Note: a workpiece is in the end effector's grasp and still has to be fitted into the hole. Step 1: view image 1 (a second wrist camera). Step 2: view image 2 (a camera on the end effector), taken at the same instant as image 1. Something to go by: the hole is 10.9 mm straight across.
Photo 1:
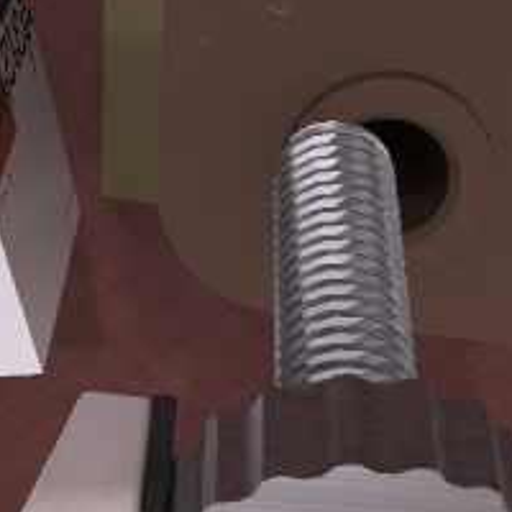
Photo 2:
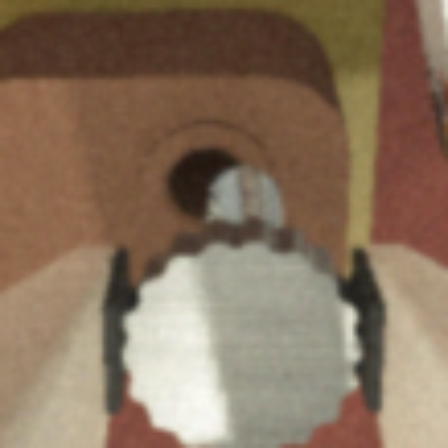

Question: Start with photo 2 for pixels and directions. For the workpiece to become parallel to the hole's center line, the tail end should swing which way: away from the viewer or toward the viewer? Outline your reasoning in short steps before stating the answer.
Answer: Leading end at [243, 200]
30 mm back along its center line: [242, 300]
If it were straight, that would be at [248, 325]
The difference has a component of 24.7 px toward the viewer
At about 7.77 px/mm, that's 24.7 / 7.77 = 3.2 mm
Its tail end leans asin(3.2 / 30) = 6° that way, so its leading end points away from the viewer
Final answer: Away
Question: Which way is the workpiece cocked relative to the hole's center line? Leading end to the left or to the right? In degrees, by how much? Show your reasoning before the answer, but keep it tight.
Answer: Leading end at [243, 200]
30 mm back along its center line: [242, 300]
If it were straight, that would be at [248, 325]
The difference has a component of 6.3 px to the left
At about 9.11 px/mm, that's 6.3 / 9.11 = 0.7 mm
Its tail end leans asin(0.7 / 30) = 1° that way, so its leading end points to the right
Final answer: Right, 1°
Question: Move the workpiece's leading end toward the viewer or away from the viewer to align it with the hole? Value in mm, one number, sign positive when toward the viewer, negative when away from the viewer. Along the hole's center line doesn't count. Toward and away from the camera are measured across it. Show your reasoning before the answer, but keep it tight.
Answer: Photo 2: leading end at [243, 200], hole at [208, 187]
Photo 1: leading end at [334, 172], hole at [386, 186]
Let g be the gap along the axis, d the offset away from photo 2's camera, and s the offset to the right in photo 2
s ≈ 4.7 mm
In photo 2 it looks 1.6 mm out along the axis: 0.44 g + 0.9 d - 0.03 s = 1.6
In photo 1 it looks -1.6 mm out along the axis: 0.49 g - 0.83 d - 0.26 s = -1.6
Solving: g = 1.4 mm, d = 1.3 mm
Final answer: 1.3
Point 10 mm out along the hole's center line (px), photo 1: [394, 252]
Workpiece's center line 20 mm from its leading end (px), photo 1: [343, 341]
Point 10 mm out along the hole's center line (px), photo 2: [207, 223]
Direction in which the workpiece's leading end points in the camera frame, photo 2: [0.02, -0.36, 0.93]
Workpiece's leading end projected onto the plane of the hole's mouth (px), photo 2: [243, 195]
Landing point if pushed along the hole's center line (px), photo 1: [334, 163]
